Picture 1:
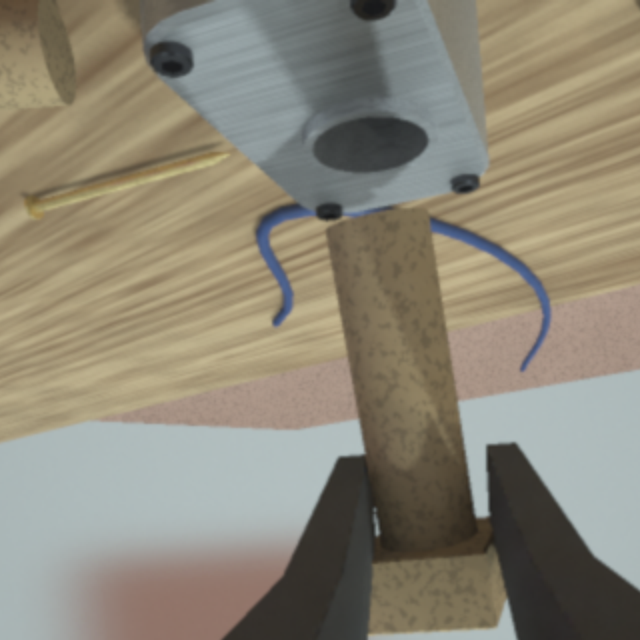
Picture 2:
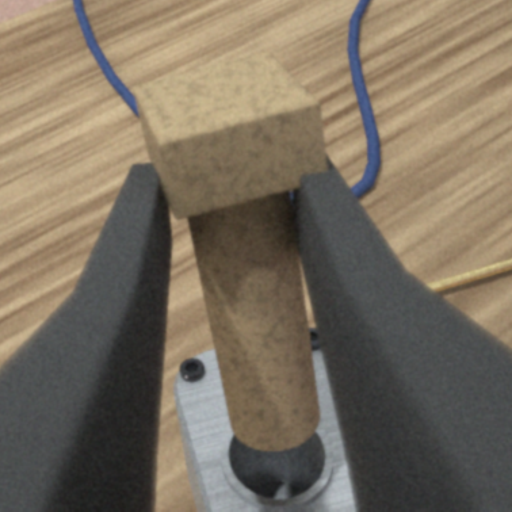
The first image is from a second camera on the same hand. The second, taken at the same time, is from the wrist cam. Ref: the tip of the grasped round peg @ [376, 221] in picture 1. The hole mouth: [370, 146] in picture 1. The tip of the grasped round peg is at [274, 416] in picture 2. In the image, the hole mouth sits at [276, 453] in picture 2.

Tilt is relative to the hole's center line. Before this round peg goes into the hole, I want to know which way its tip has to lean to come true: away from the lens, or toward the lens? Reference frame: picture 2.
Away from the lens

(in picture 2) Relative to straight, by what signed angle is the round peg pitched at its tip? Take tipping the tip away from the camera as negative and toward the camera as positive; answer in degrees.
+12°

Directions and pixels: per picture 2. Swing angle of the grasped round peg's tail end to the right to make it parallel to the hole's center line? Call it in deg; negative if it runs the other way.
6

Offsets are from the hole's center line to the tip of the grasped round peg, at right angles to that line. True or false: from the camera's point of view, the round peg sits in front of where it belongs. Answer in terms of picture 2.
False

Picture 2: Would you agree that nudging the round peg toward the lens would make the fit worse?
No
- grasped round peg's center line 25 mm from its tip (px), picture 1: [401, 370]
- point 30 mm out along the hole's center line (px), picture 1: [383, 325]
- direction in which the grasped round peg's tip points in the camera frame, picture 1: [-0.17, -0.97, -0.16]
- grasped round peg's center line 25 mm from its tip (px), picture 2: [257, 314]
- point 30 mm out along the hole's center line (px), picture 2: [273, 363]
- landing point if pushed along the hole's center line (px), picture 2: [275, 450]
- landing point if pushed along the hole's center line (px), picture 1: [371, 148]

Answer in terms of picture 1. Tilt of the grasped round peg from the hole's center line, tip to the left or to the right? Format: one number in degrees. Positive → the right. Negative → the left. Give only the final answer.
-5

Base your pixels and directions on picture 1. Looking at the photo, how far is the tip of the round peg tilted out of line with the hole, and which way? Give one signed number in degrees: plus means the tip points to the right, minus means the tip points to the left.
-5°

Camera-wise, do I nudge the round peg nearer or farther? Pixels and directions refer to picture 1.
nearer

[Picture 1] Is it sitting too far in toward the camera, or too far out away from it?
Too far out away from it
